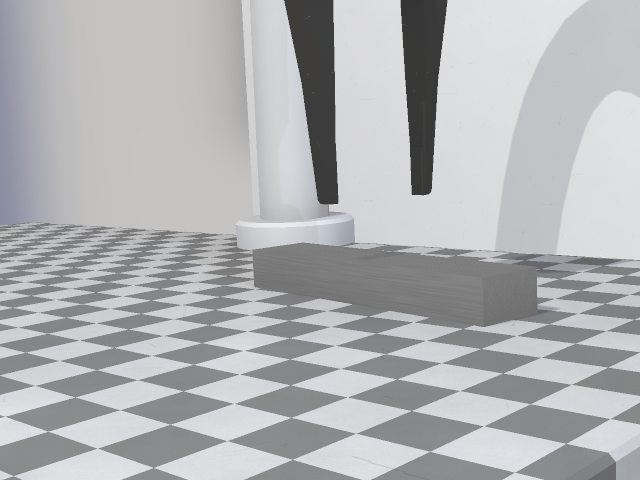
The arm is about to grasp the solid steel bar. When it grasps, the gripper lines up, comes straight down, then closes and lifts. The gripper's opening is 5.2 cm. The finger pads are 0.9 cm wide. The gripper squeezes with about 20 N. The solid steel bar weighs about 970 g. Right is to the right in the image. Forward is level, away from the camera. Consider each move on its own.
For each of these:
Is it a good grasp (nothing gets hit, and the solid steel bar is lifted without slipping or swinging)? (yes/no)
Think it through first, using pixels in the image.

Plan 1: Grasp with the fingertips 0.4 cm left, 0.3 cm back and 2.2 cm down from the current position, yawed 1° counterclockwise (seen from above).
Open fingertips: (328, 249) and (411, 238)
Their height above the table: 2.8 cm
Way in: clear.
Between the pads: nothing. They close 0.7 cm short of it.
Answer: no

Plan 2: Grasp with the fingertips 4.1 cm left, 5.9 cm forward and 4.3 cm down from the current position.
Open fingertips: (260, 278) and (338, 266)
Their height above the table: 0.6 cm
Way in: clear.
The fingers overlap it by 1.5 cm from their tips.
Width at the pads: 3.5 cm
Once gripped, the pads press on it head-on.
Weight: about 970 g
Center of mass: (378, 278), 7.2 cm horizontally from the middle of where it's gripped
That's more twist than the pads can resist.
Answer: no

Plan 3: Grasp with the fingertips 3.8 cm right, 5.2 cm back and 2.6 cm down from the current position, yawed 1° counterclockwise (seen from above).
Open fingertips: (427, 271) and (512, 256)
Their height above the table: 2.3 cm
Way in: clear.
Between the pads: nothing. They close 0.2 cm short of it.
Answer: no
